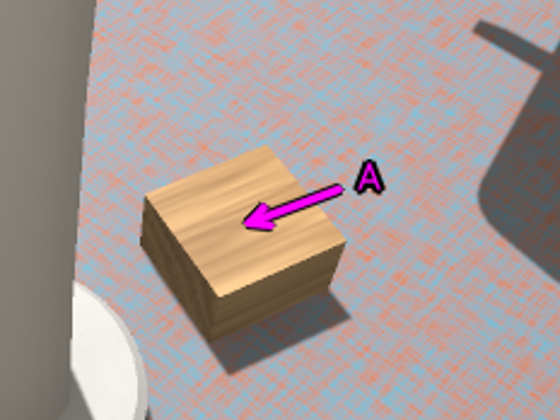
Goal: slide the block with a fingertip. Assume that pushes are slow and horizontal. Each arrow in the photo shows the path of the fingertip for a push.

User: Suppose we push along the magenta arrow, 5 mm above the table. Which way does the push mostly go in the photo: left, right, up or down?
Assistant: left

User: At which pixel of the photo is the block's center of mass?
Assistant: (238, 242)

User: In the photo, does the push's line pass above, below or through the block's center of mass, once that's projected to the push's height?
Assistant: Above it

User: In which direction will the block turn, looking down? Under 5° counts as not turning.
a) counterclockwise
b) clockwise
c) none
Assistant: a
